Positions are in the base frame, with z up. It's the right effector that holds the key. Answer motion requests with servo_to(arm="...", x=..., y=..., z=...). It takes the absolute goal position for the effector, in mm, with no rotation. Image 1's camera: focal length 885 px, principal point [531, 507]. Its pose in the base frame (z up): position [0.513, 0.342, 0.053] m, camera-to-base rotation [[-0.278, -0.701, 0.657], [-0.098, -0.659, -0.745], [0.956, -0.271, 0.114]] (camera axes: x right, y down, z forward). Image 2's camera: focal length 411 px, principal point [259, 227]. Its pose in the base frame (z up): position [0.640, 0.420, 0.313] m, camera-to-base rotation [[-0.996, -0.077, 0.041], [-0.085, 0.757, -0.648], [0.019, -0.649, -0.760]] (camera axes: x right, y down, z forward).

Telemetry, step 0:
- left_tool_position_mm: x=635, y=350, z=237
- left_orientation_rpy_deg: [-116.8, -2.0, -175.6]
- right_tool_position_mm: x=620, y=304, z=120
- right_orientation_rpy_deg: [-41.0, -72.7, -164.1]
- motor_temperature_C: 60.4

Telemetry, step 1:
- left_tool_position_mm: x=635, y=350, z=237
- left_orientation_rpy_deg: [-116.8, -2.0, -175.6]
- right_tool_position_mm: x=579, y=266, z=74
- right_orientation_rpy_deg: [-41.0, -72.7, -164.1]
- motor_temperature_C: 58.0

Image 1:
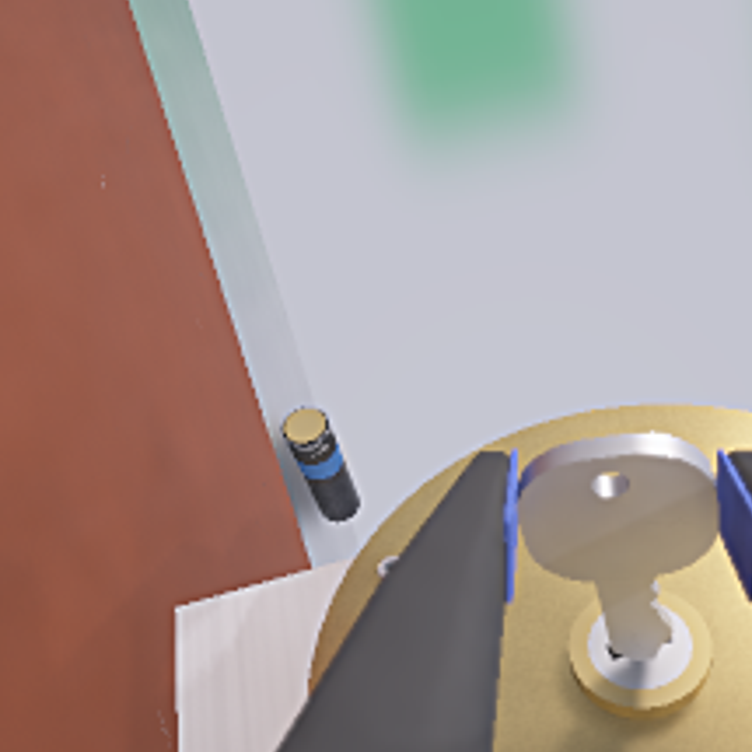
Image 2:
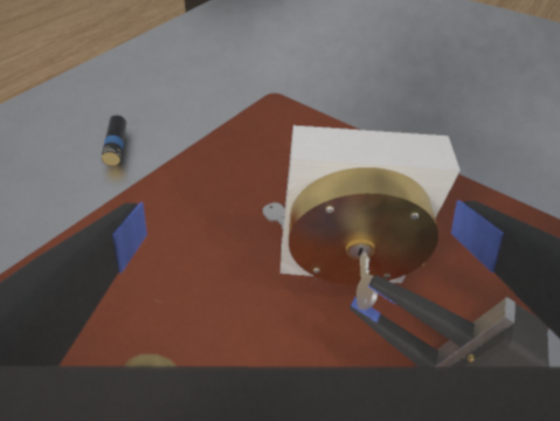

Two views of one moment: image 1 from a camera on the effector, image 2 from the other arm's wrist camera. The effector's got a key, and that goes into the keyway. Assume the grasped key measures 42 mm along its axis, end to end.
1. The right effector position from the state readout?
x=579, y=266, z=74
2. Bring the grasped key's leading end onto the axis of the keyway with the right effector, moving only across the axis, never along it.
servo_to(arm="right", x=581, y=266, z=74)
